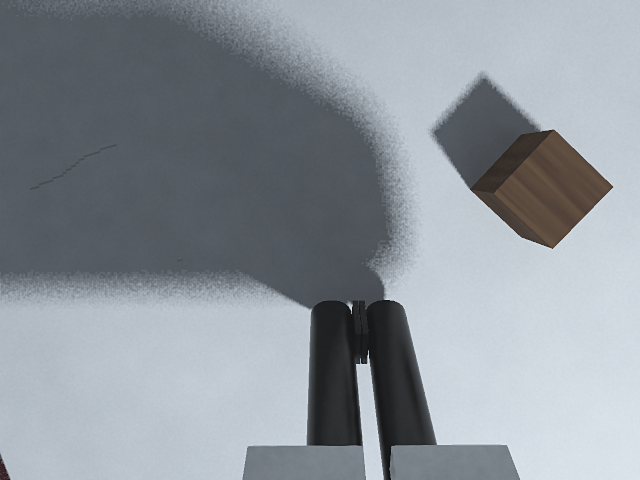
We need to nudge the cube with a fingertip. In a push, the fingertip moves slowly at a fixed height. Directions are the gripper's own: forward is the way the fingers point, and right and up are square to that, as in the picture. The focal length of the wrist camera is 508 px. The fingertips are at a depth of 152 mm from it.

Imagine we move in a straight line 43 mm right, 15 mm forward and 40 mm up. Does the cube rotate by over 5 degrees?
Yes.
